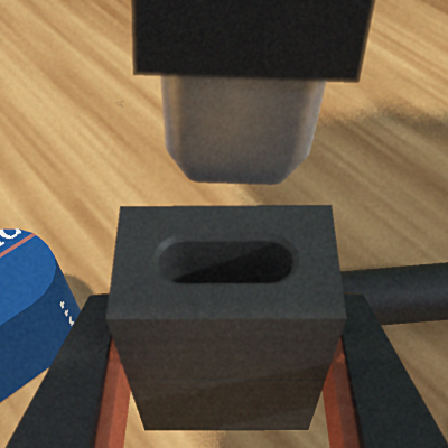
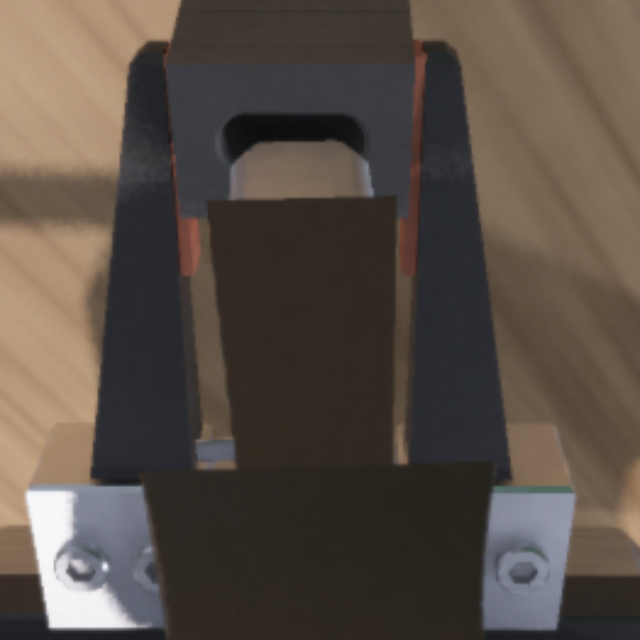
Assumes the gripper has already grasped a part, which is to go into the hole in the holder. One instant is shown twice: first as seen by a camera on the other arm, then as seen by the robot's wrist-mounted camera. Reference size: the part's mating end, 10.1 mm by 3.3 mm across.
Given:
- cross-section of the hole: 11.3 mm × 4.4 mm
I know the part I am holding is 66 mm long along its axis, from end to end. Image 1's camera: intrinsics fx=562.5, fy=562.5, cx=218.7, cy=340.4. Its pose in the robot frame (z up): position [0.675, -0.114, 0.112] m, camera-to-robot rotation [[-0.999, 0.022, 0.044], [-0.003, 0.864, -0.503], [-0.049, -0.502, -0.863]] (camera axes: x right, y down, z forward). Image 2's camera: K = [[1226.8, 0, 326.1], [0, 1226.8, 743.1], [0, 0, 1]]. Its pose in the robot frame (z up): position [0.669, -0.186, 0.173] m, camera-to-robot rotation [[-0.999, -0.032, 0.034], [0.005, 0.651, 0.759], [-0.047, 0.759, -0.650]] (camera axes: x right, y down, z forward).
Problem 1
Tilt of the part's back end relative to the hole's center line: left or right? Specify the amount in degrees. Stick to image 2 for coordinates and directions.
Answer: 3° right

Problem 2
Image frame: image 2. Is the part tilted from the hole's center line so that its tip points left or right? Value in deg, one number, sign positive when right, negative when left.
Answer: -3

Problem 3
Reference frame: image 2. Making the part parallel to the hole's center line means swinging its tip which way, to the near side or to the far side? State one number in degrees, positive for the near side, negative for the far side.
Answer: -3

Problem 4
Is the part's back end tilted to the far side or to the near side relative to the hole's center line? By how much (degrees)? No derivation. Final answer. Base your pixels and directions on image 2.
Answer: 3° to the far side

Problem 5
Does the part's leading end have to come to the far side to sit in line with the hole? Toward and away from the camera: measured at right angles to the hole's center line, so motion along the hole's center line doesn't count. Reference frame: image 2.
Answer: Yes

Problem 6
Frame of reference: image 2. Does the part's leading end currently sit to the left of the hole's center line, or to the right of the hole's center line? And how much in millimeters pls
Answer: 0.6 mm right
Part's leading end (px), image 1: [235, 170]
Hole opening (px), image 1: [225, 258]
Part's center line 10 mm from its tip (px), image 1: [246, 46]
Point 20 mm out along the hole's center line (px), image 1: [224, 17]
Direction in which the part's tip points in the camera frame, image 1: [-0.04, 0.45, 0.89]
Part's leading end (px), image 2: [298, 158]
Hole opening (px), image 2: [292, 145]
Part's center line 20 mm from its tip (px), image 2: [307, 320]
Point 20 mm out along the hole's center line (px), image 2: [284, 276]
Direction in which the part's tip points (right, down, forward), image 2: [-0.04, -0.80, 0.60]
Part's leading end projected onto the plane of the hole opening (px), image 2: [301, 115]
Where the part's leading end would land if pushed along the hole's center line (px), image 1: [234, 237]
